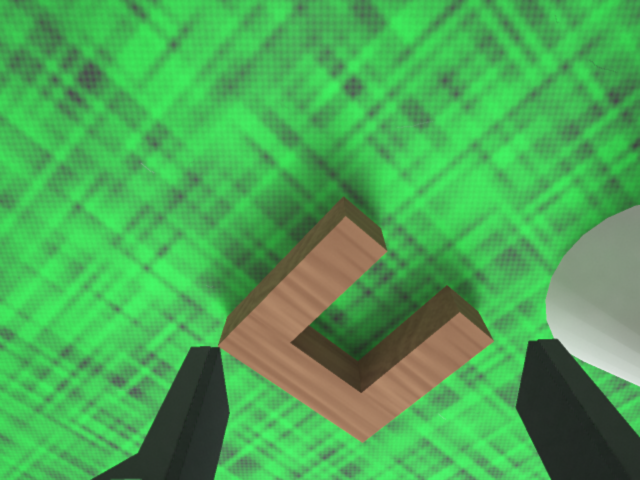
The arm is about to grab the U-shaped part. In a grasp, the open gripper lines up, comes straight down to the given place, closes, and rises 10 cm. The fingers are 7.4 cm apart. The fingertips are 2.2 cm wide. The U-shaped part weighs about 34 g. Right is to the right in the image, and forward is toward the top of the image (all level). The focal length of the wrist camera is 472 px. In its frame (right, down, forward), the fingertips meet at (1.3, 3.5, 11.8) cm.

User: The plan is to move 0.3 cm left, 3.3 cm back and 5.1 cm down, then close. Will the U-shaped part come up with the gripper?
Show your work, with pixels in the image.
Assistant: Open fingertips: (249, 353) and (444, 349)
Their height above the table: 1.1 cm
Way in: a finger hits the U-shaped part at (457, 339).
Answer: No
